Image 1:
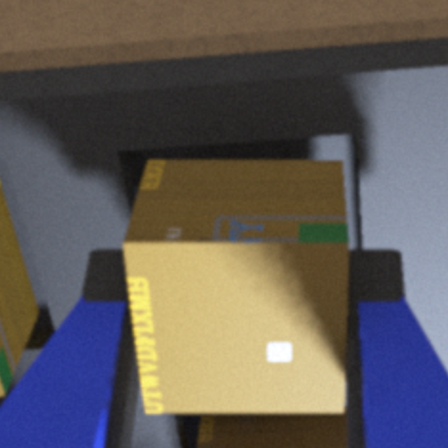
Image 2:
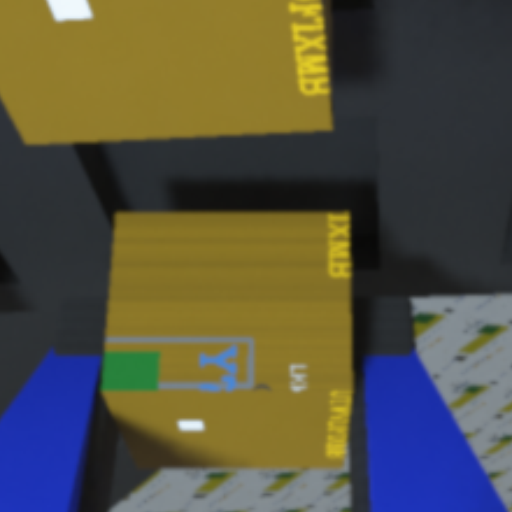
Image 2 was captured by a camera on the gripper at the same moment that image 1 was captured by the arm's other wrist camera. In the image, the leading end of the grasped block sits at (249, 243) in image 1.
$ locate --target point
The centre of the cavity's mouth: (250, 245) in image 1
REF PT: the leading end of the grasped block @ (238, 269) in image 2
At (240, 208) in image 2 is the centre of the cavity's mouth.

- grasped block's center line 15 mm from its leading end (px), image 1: (243, 301)
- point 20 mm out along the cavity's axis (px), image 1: (243, 321)
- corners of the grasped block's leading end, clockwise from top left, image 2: (115, 212), (348, 212), (340, 316), (147, 316)
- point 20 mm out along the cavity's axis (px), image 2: (236, 354)
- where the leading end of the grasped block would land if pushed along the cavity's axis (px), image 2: (240, 225)
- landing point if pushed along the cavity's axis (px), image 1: (251, 221)
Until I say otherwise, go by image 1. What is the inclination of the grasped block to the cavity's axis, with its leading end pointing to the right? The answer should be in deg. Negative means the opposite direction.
0
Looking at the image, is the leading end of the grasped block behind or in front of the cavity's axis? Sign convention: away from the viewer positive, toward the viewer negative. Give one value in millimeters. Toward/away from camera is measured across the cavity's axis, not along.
-4.2
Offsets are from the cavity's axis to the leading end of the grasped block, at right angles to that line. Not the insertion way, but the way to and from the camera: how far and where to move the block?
4.2 mm farther from the camera
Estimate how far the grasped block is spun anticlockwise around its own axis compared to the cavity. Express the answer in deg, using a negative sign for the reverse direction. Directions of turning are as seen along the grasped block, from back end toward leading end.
-5
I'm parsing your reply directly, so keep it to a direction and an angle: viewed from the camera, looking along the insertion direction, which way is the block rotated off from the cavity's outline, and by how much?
clockwise 5°
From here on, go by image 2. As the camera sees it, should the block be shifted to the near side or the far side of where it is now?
the near side
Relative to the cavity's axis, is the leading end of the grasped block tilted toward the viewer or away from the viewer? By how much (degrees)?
0°
